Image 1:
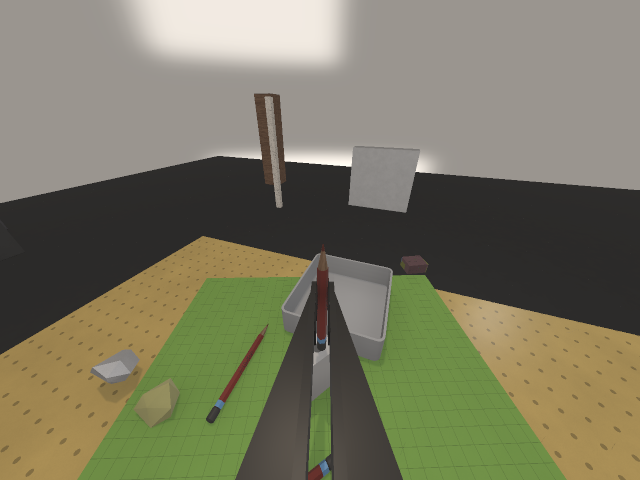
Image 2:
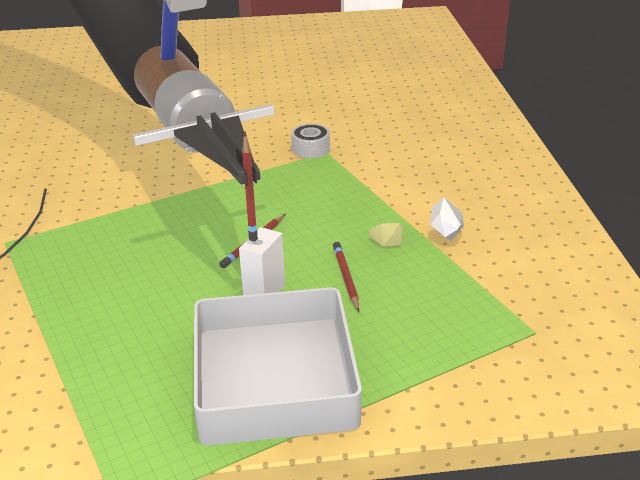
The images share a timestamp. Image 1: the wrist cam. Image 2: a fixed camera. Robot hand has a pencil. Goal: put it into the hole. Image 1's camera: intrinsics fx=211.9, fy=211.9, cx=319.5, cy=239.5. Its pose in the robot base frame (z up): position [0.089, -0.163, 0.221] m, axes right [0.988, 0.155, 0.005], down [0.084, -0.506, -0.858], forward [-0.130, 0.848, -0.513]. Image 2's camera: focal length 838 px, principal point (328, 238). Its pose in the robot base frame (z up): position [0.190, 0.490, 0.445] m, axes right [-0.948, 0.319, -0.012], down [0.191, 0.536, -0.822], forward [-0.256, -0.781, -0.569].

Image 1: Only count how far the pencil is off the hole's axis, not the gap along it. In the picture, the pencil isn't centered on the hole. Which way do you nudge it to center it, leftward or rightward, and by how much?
Leftward, 3.3 mm

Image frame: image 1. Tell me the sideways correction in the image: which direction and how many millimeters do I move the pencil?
Left, 3.3 mm

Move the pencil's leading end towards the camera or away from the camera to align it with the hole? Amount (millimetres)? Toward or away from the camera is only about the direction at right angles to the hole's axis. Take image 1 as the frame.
away, 1.3 mm

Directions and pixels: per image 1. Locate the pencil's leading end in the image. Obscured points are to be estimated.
(321, 347)

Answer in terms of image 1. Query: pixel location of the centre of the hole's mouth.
(317, 347)

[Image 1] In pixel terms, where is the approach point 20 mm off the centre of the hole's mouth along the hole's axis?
(317, 332)

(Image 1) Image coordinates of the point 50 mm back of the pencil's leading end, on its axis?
(322, 304)

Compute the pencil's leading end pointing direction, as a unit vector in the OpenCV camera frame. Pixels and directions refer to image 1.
[-0.01, 0.86, 0.51]

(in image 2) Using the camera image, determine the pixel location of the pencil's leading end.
(253, 239)

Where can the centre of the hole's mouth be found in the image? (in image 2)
(258, 242)

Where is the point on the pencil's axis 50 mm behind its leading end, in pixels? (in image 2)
(249, 186)

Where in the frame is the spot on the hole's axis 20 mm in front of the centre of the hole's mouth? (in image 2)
(256, 221)

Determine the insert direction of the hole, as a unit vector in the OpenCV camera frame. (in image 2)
[0.01, 0.82, 0.57]

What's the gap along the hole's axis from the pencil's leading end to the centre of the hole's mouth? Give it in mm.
2.9 mm

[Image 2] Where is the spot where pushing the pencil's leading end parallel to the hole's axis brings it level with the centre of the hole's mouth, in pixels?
(253, 242)

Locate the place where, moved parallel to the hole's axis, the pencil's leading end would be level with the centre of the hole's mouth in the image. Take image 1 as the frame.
(321, 349)
